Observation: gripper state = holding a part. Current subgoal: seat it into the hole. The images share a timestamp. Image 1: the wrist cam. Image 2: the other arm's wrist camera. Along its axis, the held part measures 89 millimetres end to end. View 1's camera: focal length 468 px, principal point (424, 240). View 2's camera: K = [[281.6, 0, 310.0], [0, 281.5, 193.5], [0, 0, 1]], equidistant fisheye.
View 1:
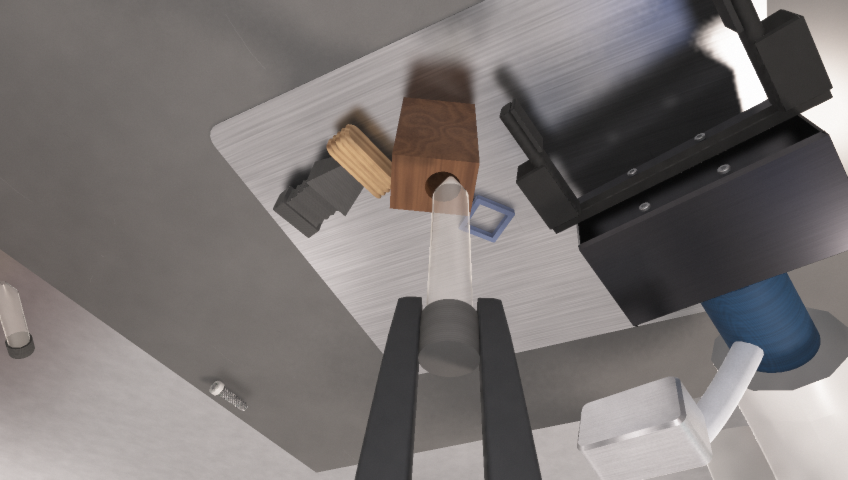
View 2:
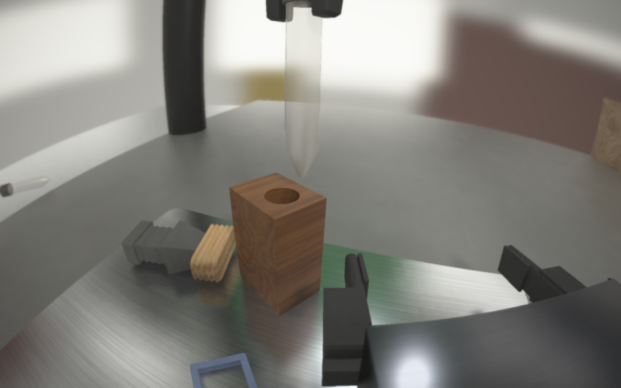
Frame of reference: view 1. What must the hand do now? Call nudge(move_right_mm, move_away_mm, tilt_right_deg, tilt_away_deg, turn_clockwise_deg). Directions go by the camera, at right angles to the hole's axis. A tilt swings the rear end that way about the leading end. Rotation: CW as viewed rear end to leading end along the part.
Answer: nudge(-3.4, 9.0, 0, -1, 0)
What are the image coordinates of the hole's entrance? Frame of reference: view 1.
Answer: (442, 187)
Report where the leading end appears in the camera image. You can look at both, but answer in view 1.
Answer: (450, 180)
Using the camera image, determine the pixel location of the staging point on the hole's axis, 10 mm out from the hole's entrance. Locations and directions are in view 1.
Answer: (442, 200)
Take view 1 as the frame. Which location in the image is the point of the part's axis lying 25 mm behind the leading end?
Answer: (450, 217)
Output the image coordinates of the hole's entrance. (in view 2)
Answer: (282, 195)
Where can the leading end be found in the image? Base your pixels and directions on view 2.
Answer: (301, 175)
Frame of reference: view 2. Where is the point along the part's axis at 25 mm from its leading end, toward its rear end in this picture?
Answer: (302, 121)
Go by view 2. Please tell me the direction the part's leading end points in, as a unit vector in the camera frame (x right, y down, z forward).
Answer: [-0.02, 0.89, 0.46]
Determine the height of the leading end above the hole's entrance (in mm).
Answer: 8.0
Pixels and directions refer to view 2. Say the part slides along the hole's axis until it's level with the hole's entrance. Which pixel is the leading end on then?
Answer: (301, 191)
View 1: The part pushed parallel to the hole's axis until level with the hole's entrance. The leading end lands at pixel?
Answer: (450, 169)
